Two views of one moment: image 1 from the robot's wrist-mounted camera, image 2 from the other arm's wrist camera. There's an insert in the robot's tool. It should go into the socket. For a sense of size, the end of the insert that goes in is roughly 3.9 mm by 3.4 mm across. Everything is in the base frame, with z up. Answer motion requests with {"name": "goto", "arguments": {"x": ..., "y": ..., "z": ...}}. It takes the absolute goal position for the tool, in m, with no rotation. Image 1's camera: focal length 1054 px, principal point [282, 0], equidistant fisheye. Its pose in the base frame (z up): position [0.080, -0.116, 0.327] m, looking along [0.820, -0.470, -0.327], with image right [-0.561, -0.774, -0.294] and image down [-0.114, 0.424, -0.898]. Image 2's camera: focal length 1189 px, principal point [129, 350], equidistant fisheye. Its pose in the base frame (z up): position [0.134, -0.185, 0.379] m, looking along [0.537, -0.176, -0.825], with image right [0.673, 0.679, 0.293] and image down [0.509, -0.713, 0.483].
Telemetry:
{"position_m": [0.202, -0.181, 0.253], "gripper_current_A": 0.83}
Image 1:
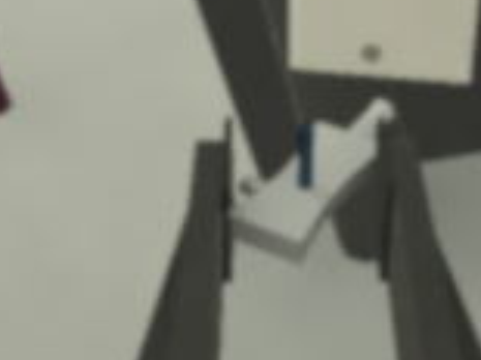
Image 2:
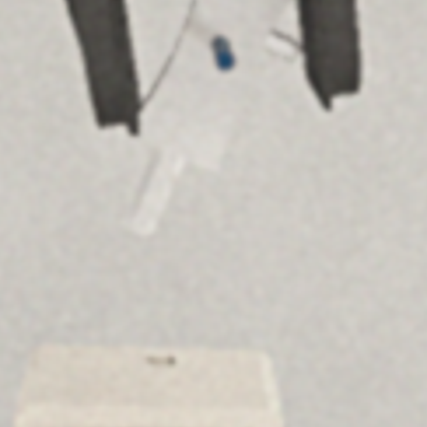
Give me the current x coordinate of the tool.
0.202

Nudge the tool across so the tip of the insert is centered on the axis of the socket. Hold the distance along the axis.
{"name": "goto", "arguments": {"x": 0.205, "y": -0.179, "z": 0.254}}

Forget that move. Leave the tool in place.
{"name": "goto", "arguments": {"x": 0.202, "y": -0.181, "z": 0.253}}
